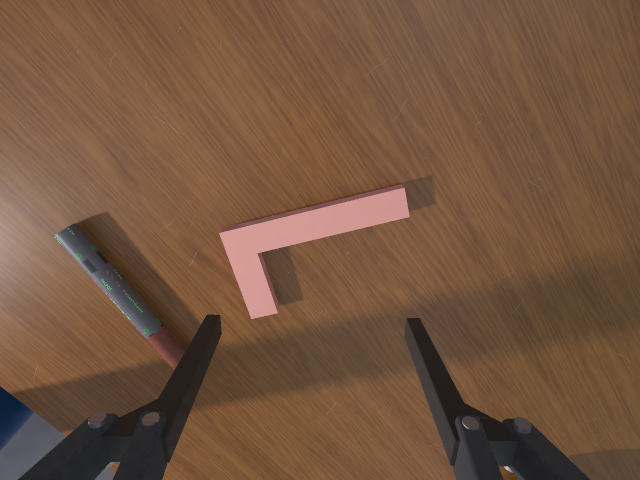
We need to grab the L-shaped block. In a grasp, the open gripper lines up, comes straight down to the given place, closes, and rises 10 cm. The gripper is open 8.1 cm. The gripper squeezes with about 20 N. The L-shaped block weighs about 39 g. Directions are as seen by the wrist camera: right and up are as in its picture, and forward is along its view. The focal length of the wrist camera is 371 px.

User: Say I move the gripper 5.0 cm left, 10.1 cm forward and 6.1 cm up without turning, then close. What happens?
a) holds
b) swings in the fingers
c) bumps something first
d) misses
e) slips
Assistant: c

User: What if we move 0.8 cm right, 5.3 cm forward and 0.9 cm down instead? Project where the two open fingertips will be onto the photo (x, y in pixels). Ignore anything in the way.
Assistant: (259, 319) and (397, 322)

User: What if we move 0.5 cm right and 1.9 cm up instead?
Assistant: (231, 282) and (415, 285)
